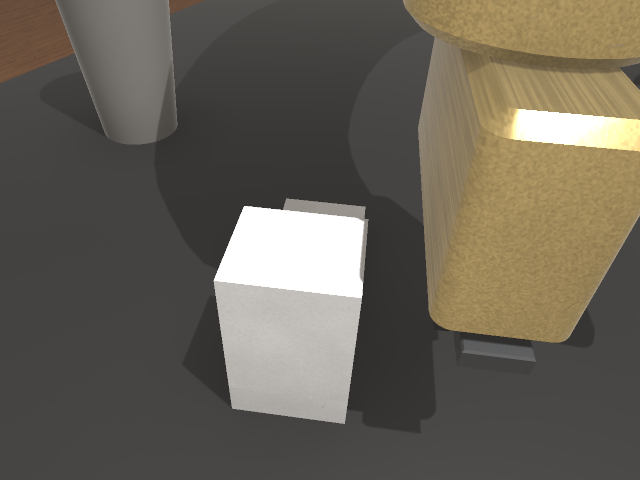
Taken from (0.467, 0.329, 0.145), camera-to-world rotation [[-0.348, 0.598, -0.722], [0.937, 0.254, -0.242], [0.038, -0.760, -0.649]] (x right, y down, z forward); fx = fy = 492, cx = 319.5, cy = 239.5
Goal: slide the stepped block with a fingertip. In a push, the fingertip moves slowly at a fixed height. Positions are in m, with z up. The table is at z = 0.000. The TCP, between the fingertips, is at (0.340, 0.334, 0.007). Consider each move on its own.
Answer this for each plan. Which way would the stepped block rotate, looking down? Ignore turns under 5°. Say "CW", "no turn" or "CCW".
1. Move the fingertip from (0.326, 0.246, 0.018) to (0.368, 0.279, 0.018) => CCW
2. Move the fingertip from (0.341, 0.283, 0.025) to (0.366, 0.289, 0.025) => no turn
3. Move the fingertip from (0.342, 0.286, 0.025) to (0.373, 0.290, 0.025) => no turn
